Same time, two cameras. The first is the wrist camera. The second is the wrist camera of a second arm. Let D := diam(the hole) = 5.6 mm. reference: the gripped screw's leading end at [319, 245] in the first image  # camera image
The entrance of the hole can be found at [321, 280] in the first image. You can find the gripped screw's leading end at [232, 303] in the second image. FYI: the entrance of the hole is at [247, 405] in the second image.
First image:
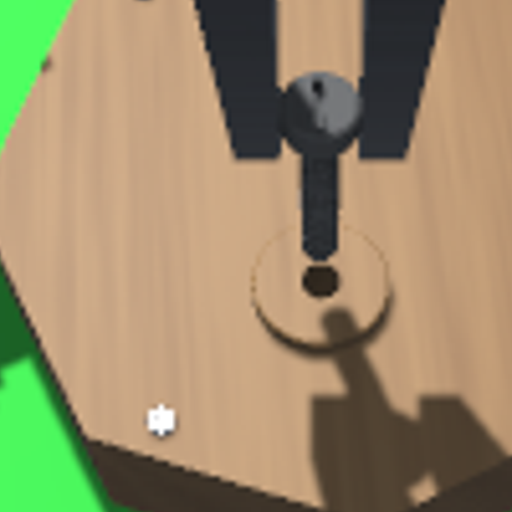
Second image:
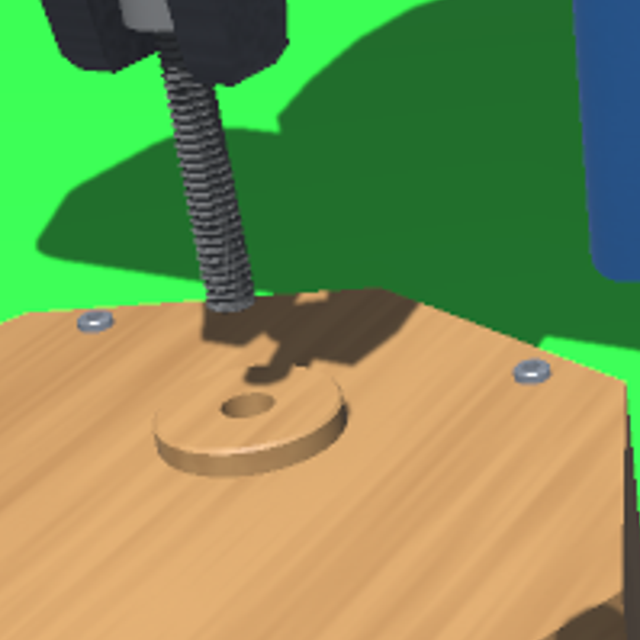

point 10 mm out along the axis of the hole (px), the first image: [321, 247]
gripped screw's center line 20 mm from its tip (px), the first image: [319, 168]
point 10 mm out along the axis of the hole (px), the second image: [230, 317]
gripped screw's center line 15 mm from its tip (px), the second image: [205, 163]
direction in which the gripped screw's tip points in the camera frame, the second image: [0.05, 0.87, 0.49]
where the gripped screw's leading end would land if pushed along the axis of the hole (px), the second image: [252, 403]
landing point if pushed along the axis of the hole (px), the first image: [319, 284]
